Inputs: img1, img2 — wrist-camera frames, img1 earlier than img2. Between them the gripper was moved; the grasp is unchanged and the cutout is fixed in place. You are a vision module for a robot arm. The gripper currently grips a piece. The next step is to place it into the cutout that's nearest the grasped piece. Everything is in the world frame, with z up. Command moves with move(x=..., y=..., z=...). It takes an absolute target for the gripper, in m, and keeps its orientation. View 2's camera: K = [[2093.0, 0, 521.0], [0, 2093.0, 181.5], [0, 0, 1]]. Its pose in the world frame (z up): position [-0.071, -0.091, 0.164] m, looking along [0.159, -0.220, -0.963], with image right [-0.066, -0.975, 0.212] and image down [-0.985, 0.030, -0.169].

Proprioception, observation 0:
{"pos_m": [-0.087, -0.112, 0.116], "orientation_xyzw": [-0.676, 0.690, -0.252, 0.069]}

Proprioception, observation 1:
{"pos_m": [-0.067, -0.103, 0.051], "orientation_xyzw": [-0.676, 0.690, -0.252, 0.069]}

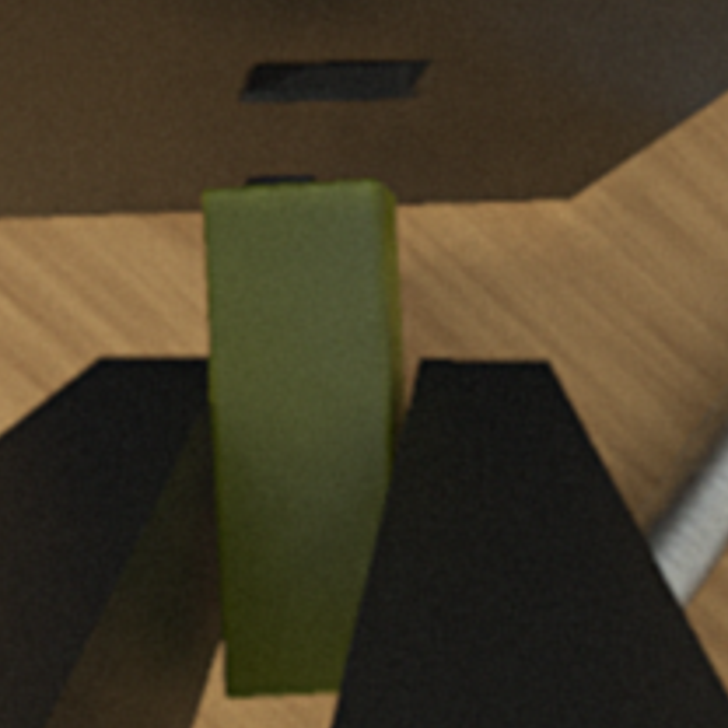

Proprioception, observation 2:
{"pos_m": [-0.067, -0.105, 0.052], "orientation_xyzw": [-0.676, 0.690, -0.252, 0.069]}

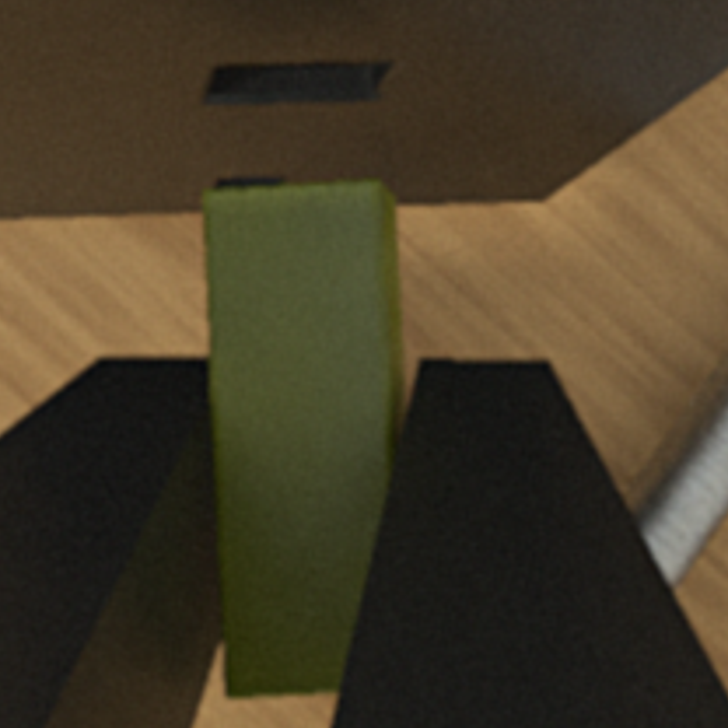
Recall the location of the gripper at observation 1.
[-0.067, -0.103, 0.051]
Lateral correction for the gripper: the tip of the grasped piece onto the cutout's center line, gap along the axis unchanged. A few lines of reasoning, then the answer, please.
Now at [-0.067, -0.105, 0.052]
Move by [0.000, 0.000, -0.001]
x: -0.067 + 0.000 = -0.067
y: -0.105 + 0.000 = -0.105
z: 0.052 - 0.001 = 0.051
Final answer: move(x=-0.067, y=-0.105, z=0.051)
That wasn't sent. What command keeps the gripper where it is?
move(x=-0.067, y=-0.105, z=0.052)
